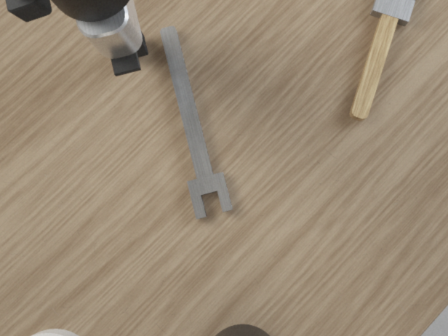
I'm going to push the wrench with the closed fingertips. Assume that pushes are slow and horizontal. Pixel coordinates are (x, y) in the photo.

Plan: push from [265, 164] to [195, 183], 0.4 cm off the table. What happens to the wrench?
It slides, and turns clockwise by about 20° (seen from above).
